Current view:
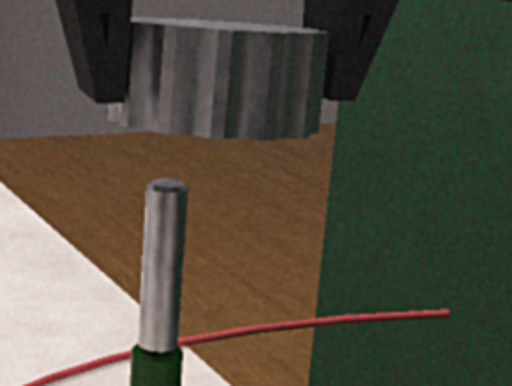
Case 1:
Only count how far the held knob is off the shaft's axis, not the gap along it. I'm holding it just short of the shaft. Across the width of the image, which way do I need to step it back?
To the left.
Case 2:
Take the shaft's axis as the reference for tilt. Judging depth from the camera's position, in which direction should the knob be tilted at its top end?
Toward the camera's position
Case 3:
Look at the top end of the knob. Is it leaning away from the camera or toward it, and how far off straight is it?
Away from the camera, 5 degrees
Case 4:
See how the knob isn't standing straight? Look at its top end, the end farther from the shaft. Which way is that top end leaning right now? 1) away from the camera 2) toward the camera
1
